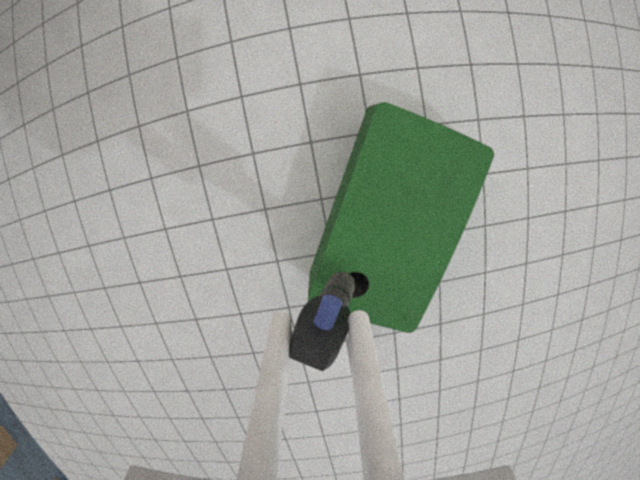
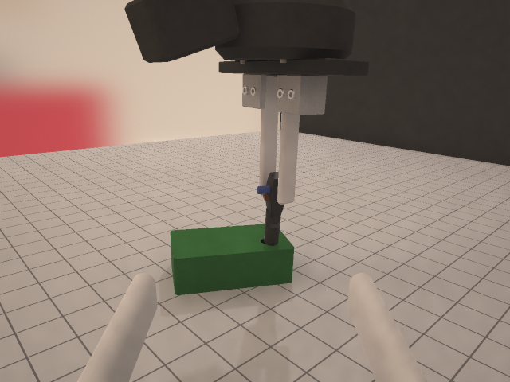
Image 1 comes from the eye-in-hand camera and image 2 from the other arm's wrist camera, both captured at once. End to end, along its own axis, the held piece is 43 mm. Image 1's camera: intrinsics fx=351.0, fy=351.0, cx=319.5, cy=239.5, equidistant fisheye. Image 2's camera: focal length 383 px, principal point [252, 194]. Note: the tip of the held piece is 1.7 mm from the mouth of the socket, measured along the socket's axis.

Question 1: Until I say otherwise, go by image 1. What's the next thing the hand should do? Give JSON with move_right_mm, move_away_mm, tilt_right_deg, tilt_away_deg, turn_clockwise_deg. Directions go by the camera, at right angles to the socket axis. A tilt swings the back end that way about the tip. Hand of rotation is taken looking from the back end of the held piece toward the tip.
{"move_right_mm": 4.1, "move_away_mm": 1.9, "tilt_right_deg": 10, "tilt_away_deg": 9, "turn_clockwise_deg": 0}
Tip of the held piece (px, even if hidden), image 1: [341, 284]
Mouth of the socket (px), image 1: [355, 284]
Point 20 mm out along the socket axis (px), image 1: [361, 318]
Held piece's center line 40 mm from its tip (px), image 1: [312, 348]
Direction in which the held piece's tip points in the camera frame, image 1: [0.20, -0.21, 0.96]
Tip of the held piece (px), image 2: [271, 241]
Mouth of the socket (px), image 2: [268, 241]
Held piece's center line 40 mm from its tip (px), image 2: [276, 180]
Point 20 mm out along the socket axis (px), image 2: [269, 208]
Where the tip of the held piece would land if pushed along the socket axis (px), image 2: [271, 244]
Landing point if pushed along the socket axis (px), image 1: [341, 281]
